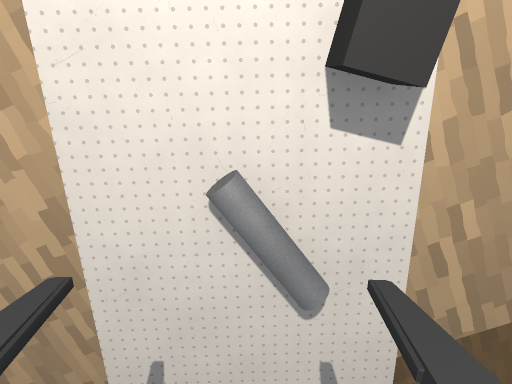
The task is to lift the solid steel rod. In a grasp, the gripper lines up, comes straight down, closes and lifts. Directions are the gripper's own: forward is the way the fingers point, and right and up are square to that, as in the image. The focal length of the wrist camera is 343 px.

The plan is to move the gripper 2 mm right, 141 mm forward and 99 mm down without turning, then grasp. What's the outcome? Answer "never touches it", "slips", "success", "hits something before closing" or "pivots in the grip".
hits something before closing
